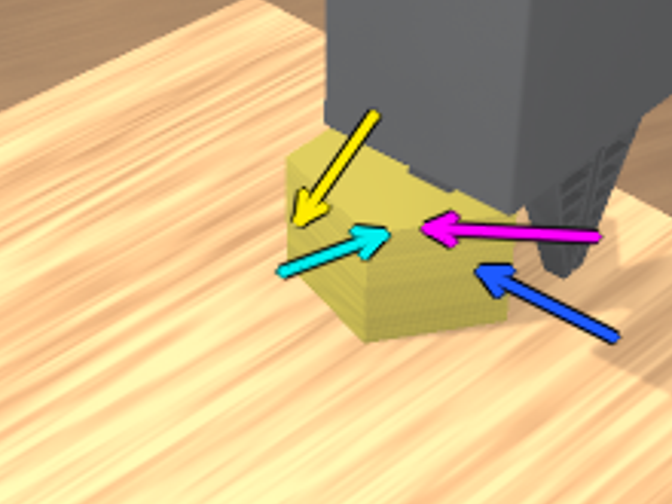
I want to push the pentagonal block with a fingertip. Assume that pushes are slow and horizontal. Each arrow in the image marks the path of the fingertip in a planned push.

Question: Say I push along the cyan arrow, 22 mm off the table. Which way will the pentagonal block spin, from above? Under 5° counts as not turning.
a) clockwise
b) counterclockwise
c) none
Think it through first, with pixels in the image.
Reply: The push goes from (282, 271) to (382, 234).
In the image, it goes mostly right.
The center of mass is at (410, 217). Projected to the push's height, it's at (411, 206).
The push's line passes below the center of mass.
Pushing right, below the center of mass, turns it counterclockwise.
Answer: b
